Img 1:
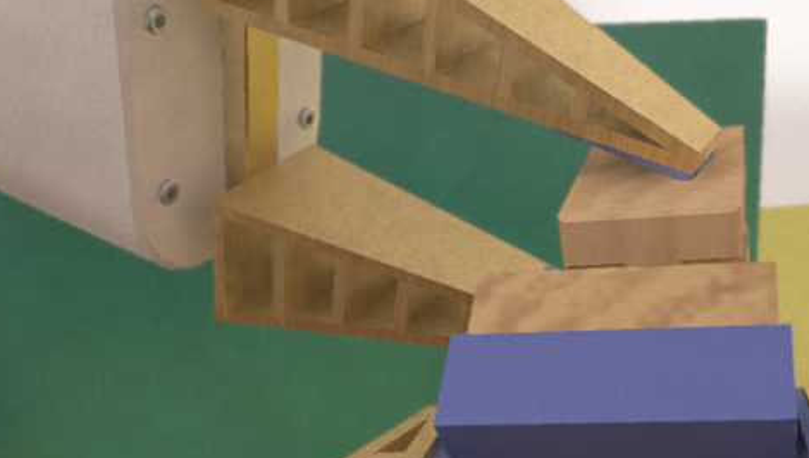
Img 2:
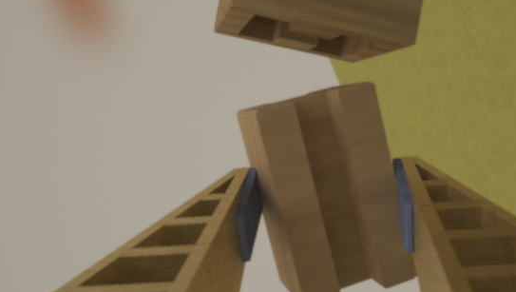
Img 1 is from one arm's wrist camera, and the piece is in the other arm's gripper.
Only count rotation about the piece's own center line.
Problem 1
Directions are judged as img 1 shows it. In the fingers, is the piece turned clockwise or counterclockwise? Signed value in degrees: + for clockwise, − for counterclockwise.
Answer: -20
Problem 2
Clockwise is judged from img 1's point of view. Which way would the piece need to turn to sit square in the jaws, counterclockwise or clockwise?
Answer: clockwise
